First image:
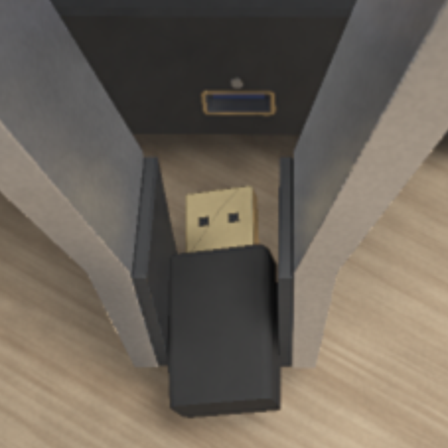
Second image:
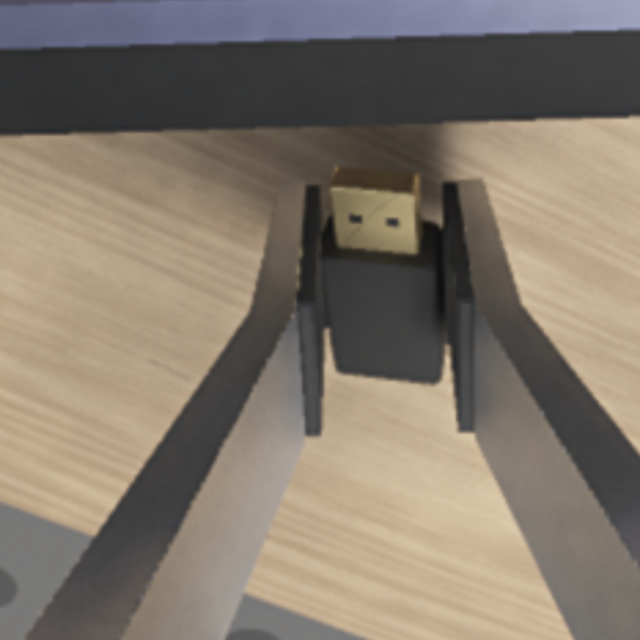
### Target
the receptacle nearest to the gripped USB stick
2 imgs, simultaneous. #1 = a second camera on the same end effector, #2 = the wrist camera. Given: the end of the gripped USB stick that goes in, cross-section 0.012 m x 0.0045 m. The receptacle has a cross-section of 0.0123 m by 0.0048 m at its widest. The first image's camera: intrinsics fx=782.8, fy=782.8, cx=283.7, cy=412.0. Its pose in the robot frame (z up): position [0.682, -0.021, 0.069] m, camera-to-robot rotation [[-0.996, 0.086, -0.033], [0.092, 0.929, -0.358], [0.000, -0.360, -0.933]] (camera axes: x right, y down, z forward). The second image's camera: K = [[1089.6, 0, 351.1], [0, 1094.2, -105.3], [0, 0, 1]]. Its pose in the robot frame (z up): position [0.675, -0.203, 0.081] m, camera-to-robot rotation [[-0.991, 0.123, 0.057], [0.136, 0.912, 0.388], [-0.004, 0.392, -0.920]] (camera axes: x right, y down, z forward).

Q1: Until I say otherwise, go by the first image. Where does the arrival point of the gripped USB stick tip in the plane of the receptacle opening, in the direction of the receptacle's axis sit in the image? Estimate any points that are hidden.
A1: [225, 97]
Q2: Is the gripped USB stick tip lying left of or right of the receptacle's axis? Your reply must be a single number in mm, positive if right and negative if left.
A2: -2.5
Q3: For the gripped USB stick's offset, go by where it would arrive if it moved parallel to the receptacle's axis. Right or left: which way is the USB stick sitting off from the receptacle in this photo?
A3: left
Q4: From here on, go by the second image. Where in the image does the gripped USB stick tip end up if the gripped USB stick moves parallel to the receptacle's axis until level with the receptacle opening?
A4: [369, 45]
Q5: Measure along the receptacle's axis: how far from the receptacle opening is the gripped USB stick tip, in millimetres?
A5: 21.8 mm
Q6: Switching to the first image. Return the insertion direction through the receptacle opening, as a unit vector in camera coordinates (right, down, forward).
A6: [0.01, -0.93, 0.36]
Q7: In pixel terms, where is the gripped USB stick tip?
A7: [221, 195]
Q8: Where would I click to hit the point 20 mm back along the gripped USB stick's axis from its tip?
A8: [224, 303]
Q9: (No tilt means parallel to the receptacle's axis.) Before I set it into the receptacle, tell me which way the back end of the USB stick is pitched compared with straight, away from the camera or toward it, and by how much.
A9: Away from the camera by 8°
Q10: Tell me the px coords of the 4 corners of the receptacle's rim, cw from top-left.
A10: [204, 93], [271, 93], [271, 112], [207, 112]
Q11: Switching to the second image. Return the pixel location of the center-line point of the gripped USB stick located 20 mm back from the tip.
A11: [383, 276]
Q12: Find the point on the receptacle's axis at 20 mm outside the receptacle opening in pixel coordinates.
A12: [390, 163]
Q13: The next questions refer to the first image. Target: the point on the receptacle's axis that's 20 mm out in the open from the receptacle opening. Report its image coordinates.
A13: [235, 192]
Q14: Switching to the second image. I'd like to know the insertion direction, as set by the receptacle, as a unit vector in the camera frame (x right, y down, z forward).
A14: [-0.04, -0.92, -0.39]
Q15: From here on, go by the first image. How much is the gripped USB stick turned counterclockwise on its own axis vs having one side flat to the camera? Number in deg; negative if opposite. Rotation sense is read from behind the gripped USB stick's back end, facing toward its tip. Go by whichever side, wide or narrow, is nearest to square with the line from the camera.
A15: +15
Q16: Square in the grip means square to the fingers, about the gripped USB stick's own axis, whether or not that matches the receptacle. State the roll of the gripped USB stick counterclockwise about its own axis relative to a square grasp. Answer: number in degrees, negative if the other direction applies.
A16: +11
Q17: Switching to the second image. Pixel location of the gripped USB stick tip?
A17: [374, 179]
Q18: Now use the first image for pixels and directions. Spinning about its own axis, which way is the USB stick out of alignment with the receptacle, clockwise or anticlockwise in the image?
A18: It's out anticlockwise.
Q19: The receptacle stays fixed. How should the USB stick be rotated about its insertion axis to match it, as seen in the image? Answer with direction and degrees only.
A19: clockwise 11 degrees
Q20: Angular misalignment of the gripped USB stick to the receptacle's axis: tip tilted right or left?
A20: left
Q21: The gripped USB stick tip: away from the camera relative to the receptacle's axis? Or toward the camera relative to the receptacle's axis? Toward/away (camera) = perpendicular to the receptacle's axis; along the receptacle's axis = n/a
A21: toward
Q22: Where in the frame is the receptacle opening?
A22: [238, 103]
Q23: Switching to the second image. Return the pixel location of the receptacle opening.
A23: [386, 39]
